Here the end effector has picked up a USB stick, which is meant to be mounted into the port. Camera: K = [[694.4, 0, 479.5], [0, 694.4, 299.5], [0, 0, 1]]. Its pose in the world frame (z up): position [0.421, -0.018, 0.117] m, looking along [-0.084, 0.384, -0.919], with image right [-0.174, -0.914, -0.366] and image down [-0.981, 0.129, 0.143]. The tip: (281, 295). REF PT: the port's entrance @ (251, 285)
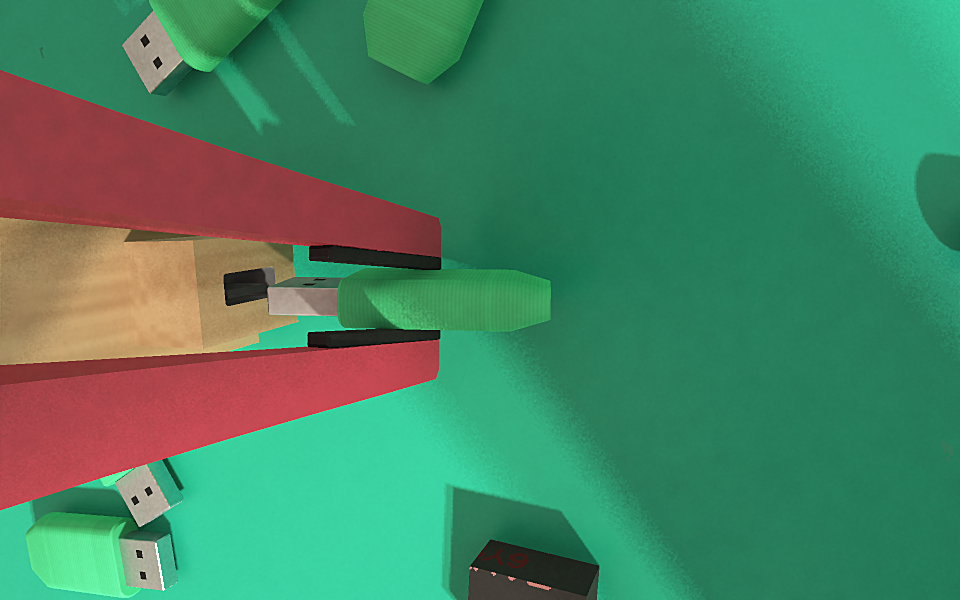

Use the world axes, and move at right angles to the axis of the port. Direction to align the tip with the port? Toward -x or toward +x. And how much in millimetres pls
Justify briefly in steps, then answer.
Move toward the bottom of the picture ≈ -1.5 mm, along [-0.98, 0.14, 0.14]
Move further from the camera ≈ 0.1 mm, along [-0.14, 0.02, -0.99]
x: -1.5 × -0.98 + 0.1 × -0.14 = 1.5 mm
So: +x, 1.5 mm

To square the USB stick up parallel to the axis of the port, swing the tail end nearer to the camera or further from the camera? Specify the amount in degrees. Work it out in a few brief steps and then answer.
If it were straight, the USB stick would be seen about 52° from end-on
It's seen about 69° from end-on
Its tail end leans 69 - 52 = 17° further from the camera, so its tip points nearer to the camera
So: nearer, 17 degrees

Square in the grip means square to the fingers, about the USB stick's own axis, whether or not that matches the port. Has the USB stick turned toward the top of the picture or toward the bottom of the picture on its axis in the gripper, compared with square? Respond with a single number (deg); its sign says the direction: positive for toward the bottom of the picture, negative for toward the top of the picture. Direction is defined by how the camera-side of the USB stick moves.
+10

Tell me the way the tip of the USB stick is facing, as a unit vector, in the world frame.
[0.18, 0.94, 0.28]

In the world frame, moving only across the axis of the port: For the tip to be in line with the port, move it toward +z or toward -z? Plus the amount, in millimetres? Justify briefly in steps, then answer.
Move toward the bottom of the picture ≈ -1.5 mm, along [-0.98, 0.14, 0.14]
Move further from the camera ≈ 0.1 mm, along [-0.14, 0.02, -0.99]
z: -1.5 × 0.14 + 0.1 × -0.99 = -0.3 mm
So: -z, 0.3 mm

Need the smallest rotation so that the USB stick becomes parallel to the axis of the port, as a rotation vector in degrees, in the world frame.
[-16, 2, 2]

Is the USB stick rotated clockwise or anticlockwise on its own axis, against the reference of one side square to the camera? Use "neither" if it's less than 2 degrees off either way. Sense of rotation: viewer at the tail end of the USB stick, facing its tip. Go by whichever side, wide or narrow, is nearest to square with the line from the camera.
anticlockwise
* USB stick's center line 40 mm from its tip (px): (525, 299)
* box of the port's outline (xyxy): [222, 266, 276, 306]
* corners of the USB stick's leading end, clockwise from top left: (266, 287), (293, 276), (294, 302), (267, 315)
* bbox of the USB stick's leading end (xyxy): [266, 276, 294, 315]
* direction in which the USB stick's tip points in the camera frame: [-1.00, -0.02, 0.09]
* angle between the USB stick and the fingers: 113 degrees
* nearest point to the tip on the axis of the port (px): (281, 285)
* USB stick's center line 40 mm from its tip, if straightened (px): (511, 298)
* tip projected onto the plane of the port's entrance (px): (250, 294)
